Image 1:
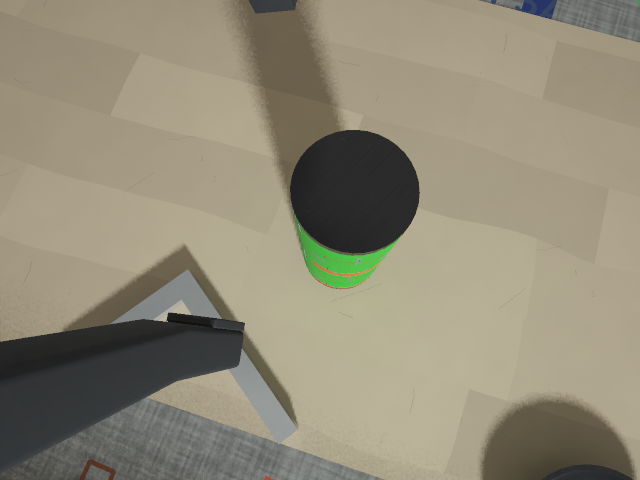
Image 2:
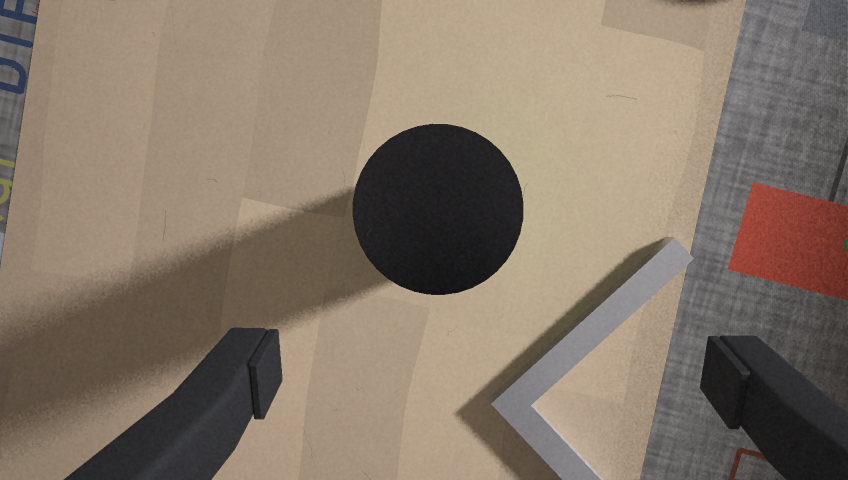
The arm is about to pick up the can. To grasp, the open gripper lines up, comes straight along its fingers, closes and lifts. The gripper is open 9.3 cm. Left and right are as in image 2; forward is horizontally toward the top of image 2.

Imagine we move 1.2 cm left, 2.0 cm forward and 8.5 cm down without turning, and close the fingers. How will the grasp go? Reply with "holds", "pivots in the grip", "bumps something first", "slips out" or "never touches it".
holds
